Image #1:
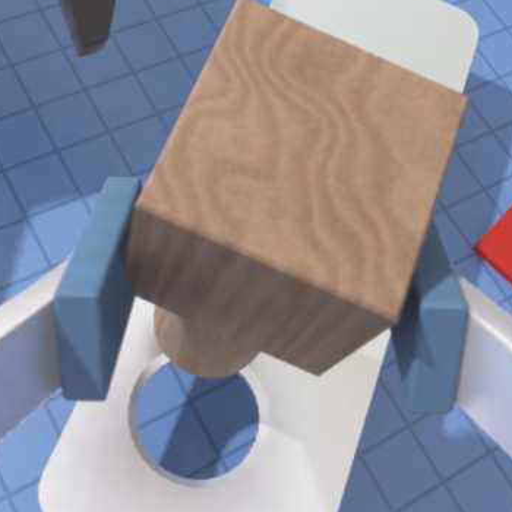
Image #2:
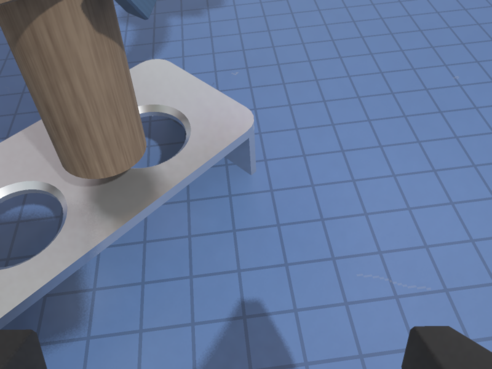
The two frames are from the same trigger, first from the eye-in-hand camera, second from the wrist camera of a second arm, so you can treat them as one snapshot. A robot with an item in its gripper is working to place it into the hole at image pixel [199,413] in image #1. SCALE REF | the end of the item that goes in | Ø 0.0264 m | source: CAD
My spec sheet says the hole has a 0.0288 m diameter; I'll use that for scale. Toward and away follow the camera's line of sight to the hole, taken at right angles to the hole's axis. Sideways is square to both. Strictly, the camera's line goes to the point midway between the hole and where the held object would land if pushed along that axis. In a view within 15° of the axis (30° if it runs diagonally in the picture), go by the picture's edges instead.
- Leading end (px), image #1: (210, 320)
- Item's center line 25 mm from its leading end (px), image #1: (228, 290)
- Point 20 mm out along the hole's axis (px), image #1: (213, 390)
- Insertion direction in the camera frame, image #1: [-0.18, 0.46, 0.87]
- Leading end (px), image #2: (104, 149)
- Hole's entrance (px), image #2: (145, 134)
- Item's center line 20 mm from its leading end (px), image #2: (86, 95)
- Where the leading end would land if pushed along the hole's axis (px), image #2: (113, 170)
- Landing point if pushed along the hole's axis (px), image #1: (204, 334)
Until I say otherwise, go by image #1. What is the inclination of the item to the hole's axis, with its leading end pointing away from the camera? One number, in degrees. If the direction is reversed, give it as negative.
5
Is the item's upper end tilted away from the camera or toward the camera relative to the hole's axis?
Toward
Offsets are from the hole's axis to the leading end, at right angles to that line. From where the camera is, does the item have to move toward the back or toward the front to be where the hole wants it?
front
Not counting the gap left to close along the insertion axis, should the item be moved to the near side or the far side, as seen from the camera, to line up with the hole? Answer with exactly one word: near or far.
near
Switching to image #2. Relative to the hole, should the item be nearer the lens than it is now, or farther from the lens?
Farther
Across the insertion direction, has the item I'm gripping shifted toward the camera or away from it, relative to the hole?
It has shifted toward the camera.
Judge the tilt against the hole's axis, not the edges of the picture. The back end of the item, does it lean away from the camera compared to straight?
Yes
